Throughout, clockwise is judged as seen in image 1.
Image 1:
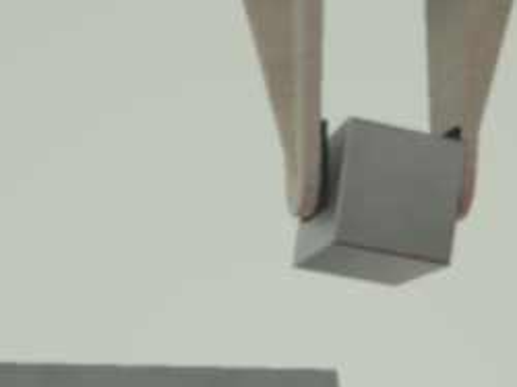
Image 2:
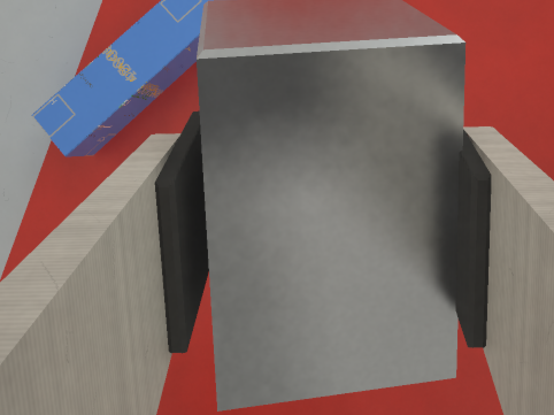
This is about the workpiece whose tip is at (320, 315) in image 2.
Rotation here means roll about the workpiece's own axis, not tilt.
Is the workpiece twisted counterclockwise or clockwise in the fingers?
clockwise
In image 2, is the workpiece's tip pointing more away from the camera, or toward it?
away
